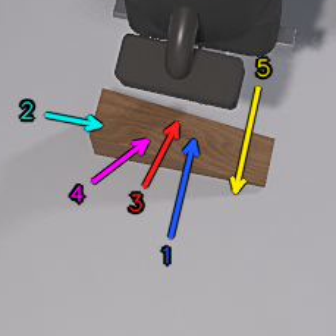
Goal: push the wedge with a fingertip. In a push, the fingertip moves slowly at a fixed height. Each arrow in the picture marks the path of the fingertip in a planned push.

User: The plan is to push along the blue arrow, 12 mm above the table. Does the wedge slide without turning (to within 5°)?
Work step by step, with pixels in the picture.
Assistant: The push goes from (170, 236) to (193, 141).
In the picture, it goes mostly up.
The center of mass is at (160, 136).
The push's line passes right of the center of mass.
Pushing up, right of the center of mass, turns it counterclockwise.
Answer: No.
